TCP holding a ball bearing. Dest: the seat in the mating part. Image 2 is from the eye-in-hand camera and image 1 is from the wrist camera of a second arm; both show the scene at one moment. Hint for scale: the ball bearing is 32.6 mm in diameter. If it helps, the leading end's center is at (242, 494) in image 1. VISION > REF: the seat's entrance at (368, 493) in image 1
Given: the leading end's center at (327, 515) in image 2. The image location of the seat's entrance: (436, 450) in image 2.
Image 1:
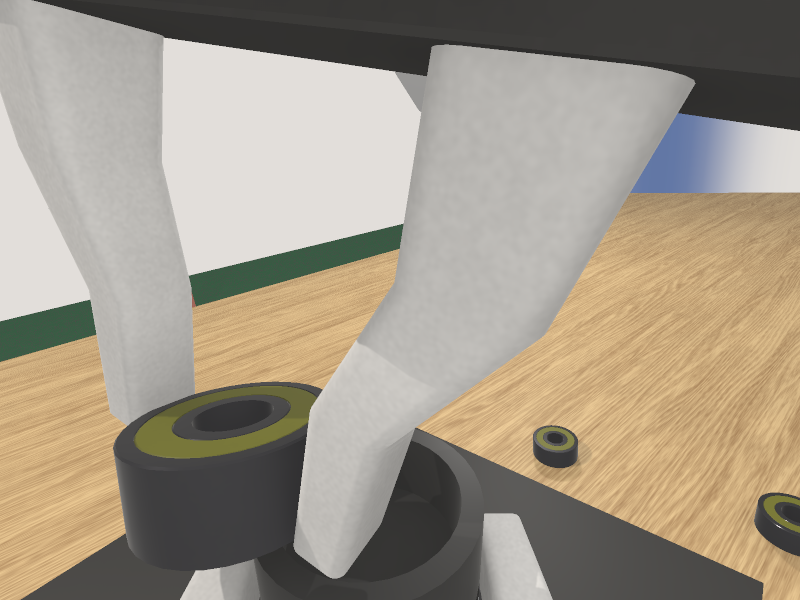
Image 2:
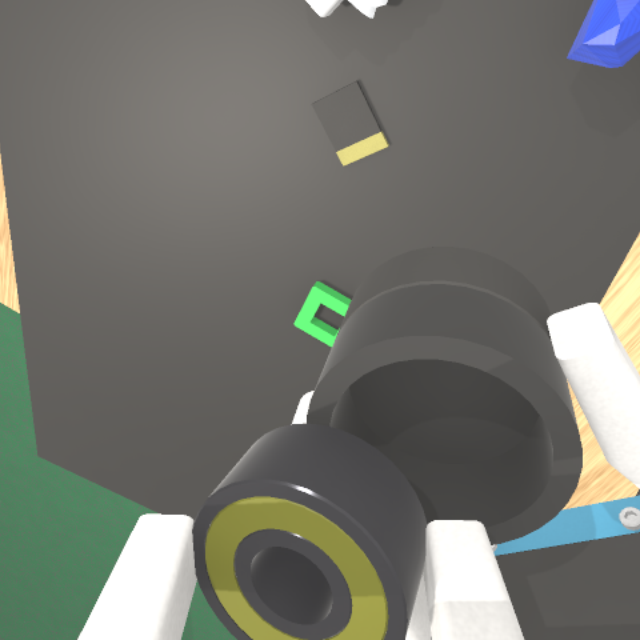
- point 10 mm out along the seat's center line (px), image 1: (366, 446)

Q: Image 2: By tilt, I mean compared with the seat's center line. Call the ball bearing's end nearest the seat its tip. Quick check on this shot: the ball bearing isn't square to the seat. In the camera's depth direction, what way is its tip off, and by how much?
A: Away from the camera, 8°

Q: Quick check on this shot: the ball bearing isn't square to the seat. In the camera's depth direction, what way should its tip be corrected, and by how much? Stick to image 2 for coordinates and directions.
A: Toward the camera, 8°

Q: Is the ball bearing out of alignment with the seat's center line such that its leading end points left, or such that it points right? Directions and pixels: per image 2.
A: right

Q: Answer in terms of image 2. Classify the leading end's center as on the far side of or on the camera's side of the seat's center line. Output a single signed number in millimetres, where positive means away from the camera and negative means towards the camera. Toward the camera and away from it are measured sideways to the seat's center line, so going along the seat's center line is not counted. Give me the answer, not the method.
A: 15

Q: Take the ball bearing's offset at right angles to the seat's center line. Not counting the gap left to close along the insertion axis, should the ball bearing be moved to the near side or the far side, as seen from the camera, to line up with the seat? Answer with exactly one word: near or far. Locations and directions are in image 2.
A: near
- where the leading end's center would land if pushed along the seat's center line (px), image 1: (246, 512)
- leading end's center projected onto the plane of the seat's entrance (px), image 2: (333, 495)
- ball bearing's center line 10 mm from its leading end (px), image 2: (302, 563)
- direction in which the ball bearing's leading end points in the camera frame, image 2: [0.35, -0.24, 0.91]
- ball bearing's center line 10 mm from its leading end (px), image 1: (236, 437)
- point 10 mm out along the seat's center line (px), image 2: (431, 505)
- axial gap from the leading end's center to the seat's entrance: 4 mm
